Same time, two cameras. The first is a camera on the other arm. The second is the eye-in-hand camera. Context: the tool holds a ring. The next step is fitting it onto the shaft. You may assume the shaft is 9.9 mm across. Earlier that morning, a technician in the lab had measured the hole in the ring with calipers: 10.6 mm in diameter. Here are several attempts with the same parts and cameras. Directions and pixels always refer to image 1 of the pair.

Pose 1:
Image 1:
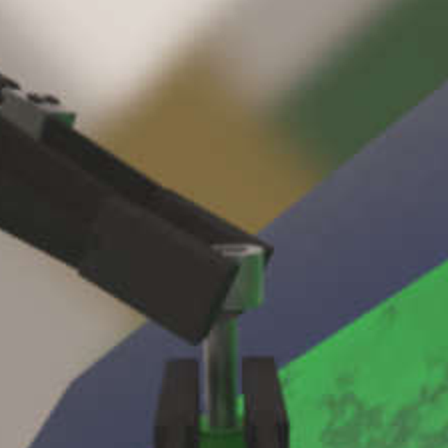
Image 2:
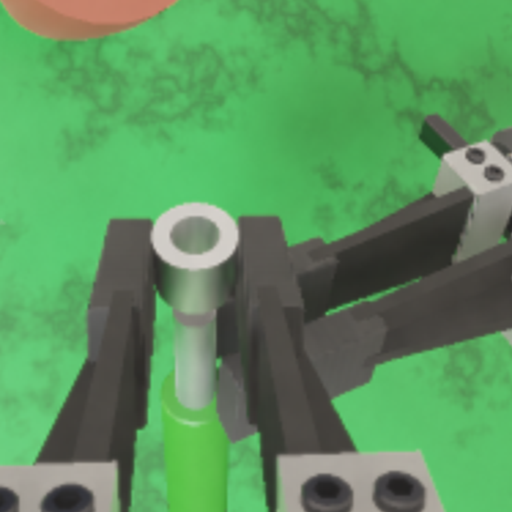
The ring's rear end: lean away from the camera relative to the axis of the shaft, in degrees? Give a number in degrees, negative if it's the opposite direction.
0

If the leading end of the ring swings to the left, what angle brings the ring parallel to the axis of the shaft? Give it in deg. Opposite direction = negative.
0

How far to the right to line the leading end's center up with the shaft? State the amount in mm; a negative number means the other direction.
-3.7

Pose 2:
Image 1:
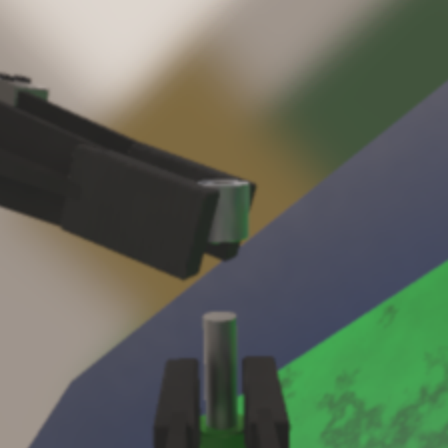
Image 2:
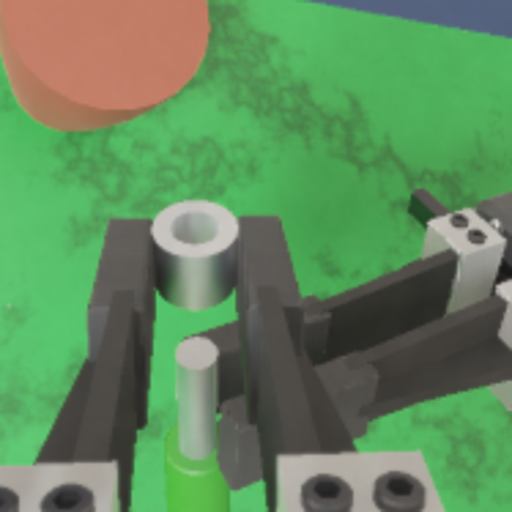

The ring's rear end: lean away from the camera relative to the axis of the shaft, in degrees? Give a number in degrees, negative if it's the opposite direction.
0

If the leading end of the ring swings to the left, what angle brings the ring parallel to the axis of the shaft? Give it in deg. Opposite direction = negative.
0

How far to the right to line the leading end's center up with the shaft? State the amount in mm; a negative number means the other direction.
0.0

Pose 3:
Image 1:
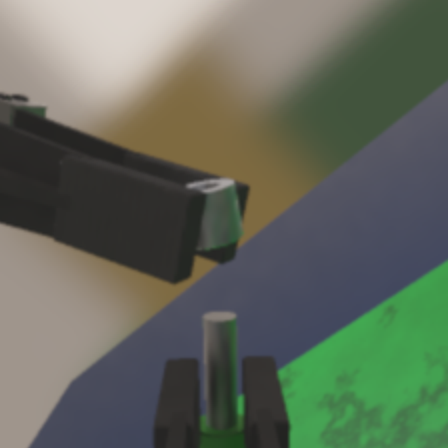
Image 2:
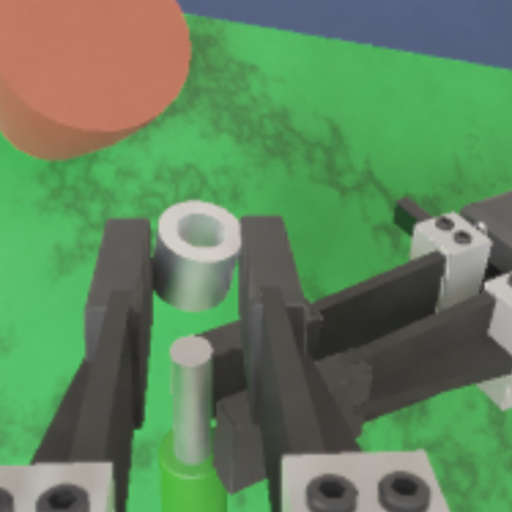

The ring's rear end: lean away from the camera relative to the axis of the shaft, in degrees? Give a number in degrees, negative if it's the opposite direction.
-6

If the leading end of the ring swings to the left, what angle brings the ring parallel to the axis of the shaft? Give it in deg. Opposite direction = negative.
10

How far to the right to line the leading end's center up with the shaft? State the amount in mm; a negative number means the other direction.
1.4

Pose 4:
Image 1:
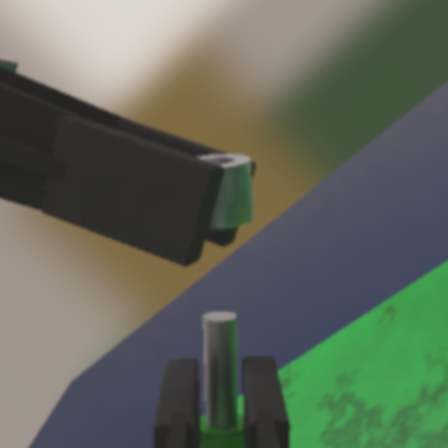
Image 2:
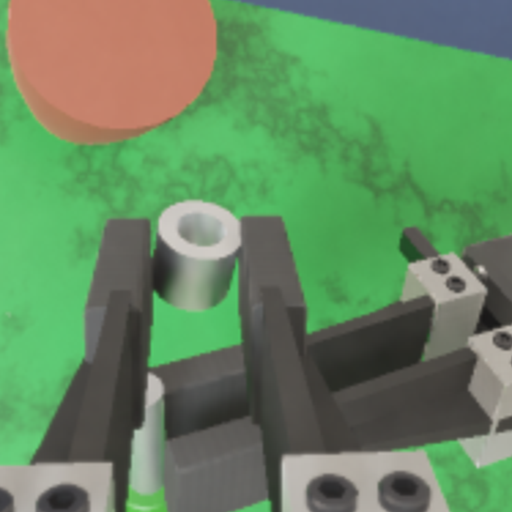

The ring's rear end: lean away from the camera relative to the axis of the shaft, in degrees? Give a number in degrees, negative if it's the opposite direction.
-9

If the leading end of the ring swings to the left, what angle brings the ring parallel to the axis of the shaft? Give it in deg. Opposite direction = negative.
4

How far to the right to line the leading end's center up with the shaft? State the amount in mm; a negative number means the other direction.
-0.8

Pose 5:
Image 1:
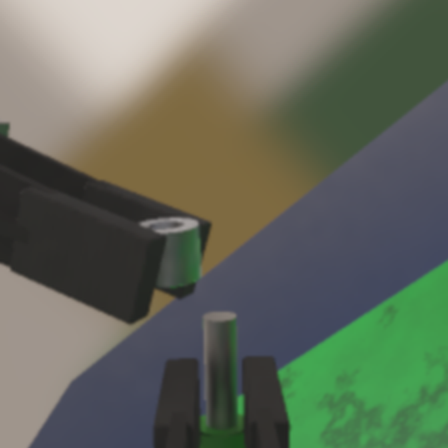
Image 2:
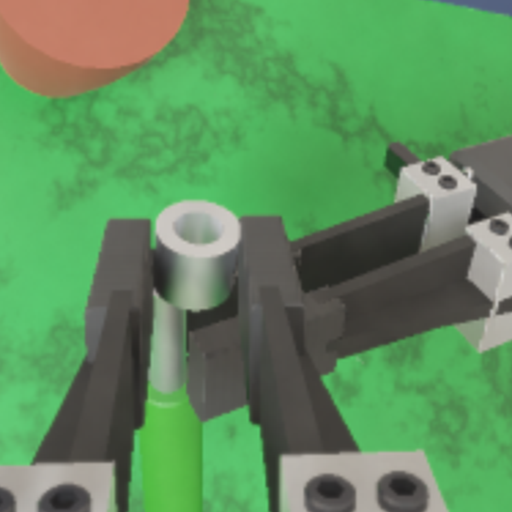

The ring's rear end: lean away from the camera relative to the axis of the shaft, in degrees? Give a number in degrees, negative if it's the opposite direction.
-5

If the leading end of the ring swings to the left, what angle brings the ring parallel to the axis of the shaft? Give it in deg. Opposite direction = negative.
2

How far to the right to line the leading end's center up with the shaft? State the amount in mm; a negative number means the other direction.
13.9
